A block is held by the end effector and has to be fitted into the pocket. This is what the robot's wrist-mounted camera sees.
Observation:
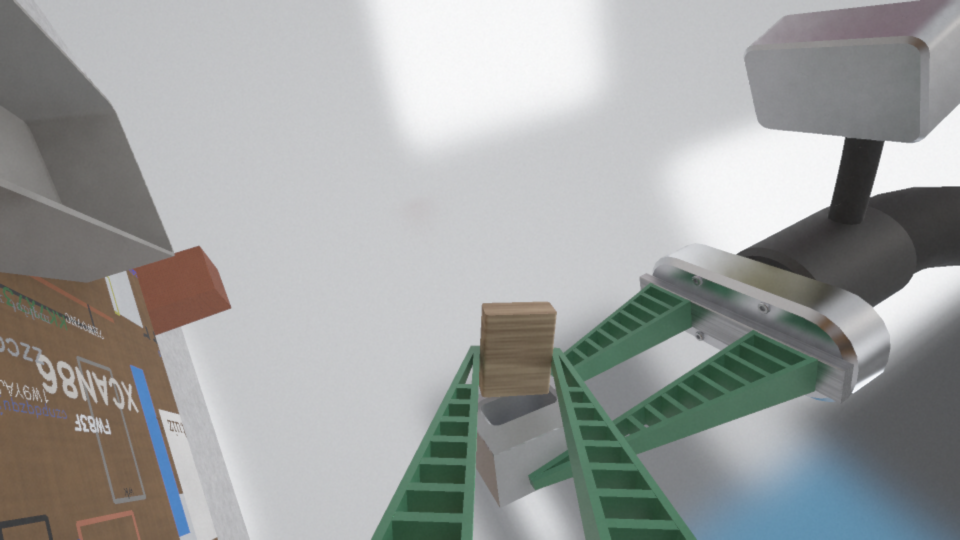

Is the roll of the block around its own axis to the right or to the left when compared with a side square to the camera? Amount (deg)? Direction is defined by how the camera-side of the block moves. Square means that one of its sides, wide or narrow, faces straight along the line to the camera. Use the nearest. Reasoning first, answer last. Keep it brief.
Across its leading end, its midline runs from (479, 389) to (545, 385)
Square to the camera, that would run from (479, 384) to (547, 390)
So it's rolled about 15° to the right
Answer: right, 15 deg
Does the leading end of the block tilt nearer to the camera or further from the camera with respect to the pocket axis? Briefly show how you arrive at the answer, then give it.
If it were straight, the block would be seen about 53° from end-on
It's seen about 57° from end-on
Its back end leans 57 - 53 = 4° further from the camera, so its leading end points nearer to the camera
Answer: nearer
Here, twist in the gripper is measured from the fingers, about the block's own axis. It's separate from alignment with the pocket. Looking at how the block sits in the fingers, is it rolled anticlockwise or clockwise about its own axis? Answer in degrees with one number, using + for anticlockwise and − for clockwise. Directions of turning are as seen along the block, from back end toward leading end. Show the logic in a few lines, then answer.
Across its leading end, its midline runs from (479, 389) to (545, 385)
Square in the fingers, that would run from (479, 385) to (546, 389)
So it's rolled about 10° anticlockwise
Answer: 10
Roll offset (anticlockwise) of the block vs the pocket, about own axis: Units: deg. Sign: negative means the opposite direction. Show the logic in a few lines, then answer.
Across its leading end, its midline runs from (479, 389) to (545, 385)
Matched to the pocket, that would run from (482, 394) to (541, 380)
So it's rolled about 16° clockwise
Answer: -16
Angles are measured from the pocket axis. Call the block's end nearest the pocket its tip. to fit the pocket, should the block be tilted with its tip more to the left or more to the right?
right
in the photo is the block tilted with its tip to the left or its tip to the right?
left
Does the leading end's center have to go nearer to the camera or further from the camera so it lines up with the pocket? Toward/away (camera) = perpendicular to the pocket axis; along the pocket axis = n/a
further
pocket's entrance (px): (518, 400)
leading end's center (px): (513, 387)
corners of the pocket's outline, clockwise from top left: (477, 403), (540, 379), (559, 398), (493, 425)
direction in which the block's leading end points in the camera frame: [-0.04, 0.94, 0.33]
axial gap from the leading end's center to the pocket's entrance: 7.6 mm
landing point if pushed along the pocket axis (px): (514, 403)
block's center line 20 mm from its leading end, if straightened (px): (508, 342)
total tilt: 9 deg
